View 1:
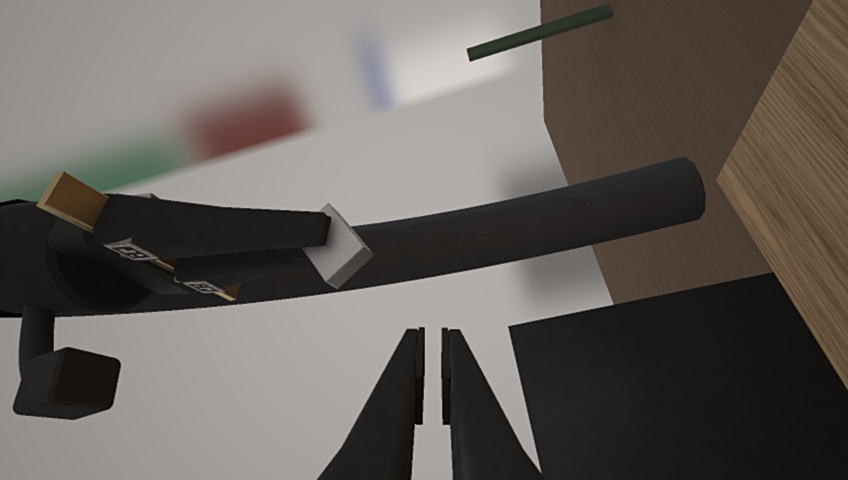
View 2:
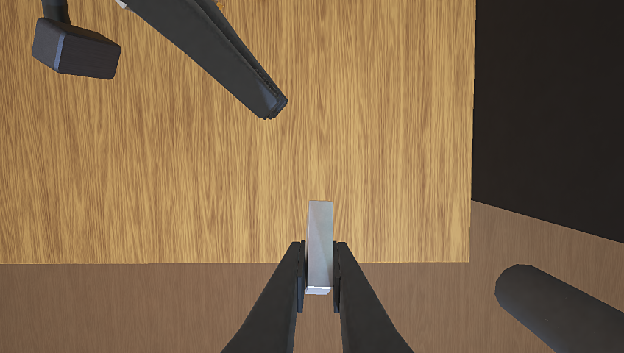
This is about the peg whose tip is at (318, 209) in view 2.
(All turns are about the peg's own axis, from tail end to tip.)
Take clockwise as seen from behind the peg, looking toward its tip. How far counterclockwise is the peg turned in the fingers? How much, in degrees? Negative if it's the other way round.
-4

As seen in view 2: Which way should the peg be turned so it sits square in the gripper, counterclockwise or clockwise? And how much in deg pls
counterclockwise, 4°

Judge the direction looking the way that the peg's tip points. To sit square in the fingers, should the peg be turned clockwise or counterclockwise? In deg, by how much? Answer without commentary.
counterclockwise, 4°

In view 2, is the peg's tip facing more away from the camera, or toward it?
away
